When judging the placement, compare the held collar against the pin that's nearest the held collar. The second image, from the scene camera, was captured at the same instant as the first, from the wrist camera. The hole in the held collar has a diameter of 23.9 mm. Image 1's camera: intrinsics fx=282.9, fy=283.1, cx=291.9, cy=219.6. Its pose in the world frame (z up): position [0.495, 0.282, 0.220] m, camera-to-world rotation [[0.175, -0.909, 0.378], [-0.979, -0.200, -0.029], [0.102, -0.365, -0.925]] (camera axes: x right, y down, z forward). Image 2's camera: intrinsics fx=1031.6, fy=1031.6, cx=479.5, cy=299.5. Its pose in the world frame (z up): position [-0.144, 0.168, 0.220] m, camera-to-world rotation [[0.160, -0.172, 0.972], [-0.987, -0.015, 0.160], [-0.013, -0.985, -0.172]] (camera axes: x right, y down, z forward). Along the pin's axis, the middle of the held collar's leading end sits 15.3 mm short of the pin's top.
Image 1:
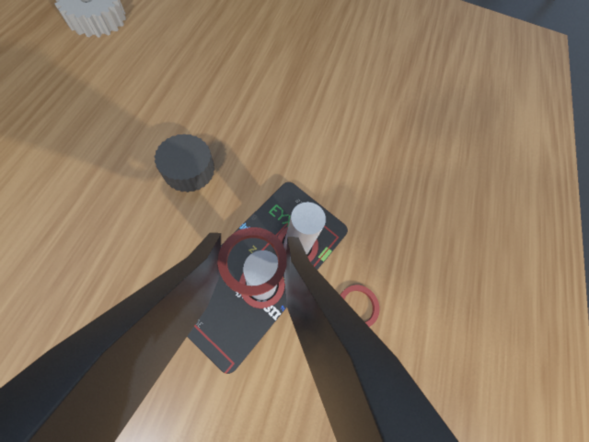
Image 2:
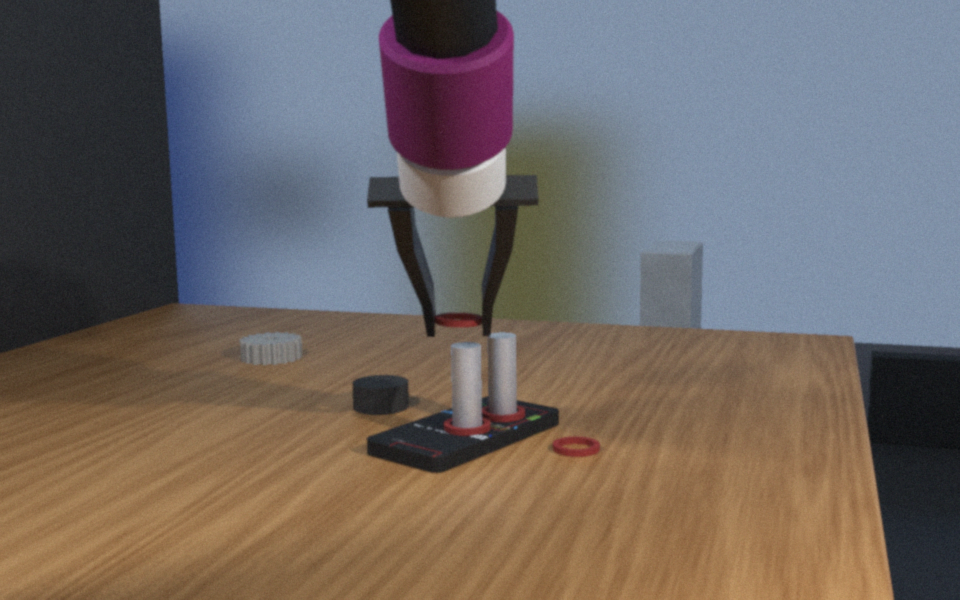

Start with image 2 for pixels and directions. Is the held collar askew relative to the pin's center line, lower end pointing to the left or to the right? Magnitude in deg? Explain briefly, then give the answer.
Lower end at (458, 323)
10 mm back along its center line: (458, 308)
If it were straight, that would be at (458, 308)
The difference has a component of 0.5 px to the right
At about 1.49 px/mm, that's 0.5 / 1.49 = 0.3 mm
Its back end leans asin(0.3 / 10) = 2° that way, so its lower end points to the left
So: Left, 2°

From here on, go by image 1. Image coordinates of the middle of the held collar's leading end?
(252, 261)

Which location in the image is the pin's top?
(262, 268)

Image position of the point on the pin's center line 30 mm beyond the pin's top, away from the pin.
(262, 254)

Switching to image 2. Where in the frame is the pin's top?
(465, 345)

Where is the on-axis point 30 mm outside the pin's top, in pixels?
(465, 301)

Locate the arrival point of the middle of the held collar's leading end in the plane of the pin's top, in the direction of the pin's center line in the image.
(459, 345)

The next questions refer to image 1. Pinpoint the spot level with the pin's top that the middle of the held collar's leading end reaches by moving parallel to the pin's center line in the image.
(253, 268)

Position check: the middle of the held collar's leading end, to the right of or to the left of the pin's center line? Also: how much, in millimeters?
Left, 4.6 mm
